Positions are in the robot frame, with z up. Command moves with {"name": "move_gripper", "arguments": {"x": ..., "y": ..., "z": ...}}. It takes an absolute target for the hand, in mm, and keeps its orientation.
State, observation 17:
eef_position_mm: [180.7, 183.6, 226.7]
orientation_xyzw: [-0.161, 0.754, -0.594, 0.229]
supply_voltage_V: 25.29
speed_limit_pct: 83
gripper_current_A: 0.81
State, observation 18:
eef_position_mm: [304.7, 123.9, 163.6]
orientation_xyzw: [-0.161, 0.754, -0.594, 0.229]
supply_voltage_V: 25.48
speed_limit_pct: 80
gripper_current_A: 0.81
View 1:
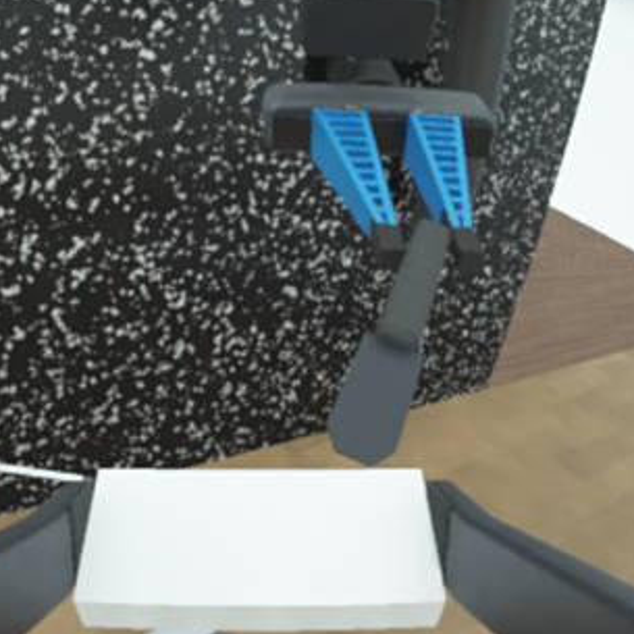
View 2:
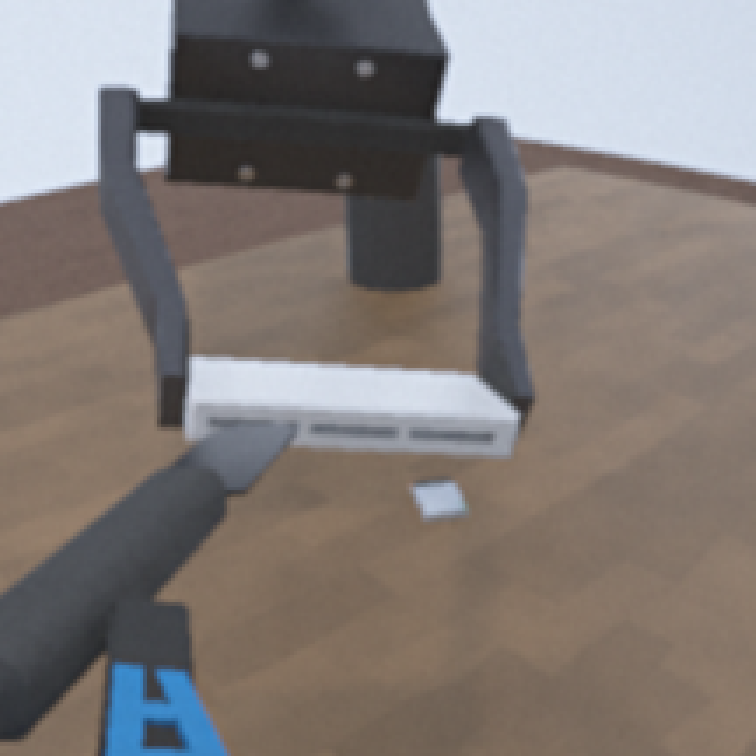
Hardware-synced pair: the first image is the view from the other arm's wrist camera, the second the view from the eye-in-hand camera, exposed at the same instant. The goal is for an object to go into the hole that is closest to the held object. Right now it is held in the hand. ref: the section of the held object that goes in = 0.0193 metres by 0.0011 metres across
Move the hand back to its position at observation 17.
{"name": "move_gripper", "arguments": {"x": 180.7, "y": 183.6, "z": 226.7}}
